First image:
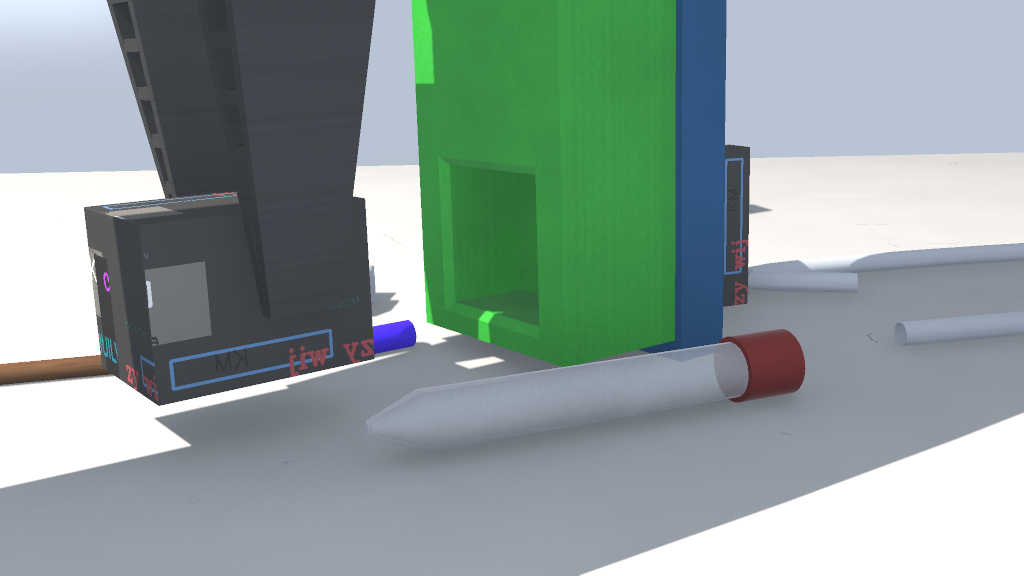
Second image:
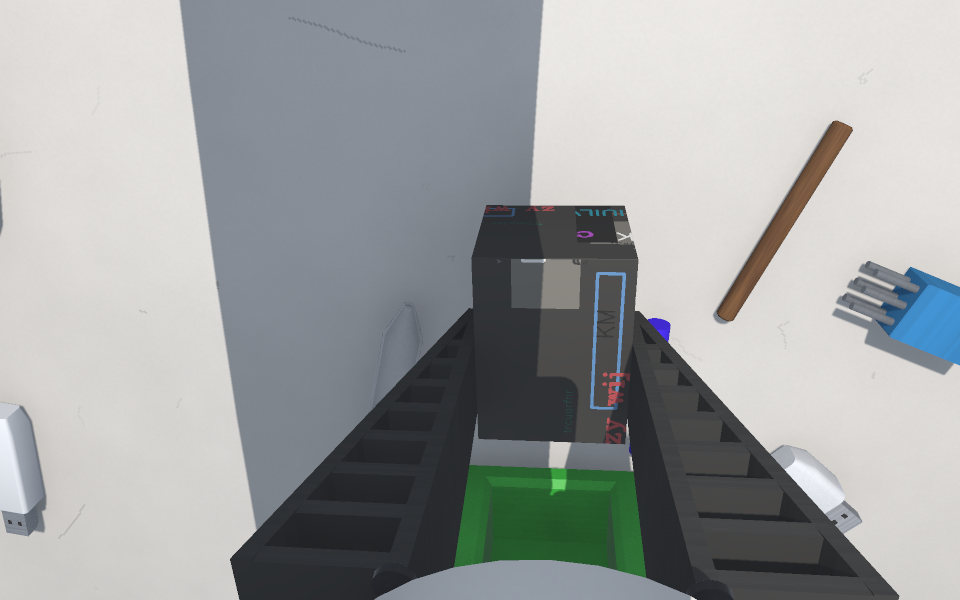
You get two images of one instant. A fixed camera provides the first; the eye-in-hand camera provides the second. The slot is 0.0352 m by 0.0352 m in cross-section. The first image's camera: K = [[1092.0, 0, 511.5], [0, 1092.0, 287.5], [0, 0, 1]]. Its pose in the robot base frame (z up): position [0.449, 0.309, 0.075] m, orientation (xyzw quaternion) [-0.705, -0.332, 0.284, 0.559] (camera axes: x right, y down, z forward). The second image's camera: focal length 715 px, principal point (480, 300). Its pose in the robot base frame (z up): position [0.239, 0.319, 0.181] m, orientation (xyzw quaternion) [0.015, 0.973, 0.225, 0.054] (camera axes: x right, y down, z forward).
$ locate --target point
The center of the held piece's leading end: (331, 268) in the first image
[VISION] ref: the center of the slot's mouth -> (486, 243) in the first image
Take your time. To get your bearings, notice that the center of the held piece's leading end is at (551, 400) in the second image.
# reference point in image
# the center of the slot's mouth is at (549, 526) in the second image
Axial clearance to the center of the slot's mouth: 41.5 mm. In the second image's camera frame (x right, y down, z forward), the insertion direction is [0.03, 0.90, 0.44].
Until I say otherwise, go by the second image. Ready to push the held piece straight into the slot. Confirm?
Yes. It's lined up and straight, so push it straight in.

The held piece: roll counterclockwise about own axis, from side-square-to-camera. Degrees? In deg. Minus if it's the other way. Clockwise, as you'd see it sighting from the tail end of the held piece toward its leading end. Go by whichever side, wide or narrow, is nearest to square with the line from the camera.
0

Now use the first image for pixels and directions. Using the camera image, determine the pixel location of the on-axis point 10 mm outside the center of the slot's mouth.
(452, 249)

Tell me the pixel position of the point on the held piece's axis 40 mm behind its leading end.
(148, 297)

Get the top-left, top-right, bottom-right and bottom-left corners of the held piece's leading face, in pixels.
(291, 185), (365, 198), (374, 359), (302, 329)

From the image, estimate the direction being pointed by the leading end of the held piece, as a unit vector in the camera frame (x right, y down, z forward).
[0.80, -0.15, 0.58]

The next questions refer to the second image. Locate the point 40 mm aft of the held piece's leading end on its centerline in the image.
(553, 253)

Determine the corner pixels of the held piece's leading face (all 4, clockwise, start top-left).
(490, 364), (614, 367), (625, 444), (478, 439)

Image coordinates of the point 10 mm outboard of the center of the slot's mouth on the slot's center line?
(550, 497)

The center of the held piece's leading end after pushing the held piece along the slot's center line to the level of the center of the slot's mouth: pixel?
(549, 525)

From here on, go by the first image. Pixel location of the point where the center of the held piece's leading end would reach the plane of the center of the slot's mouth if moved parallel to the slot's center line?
(486, 244)
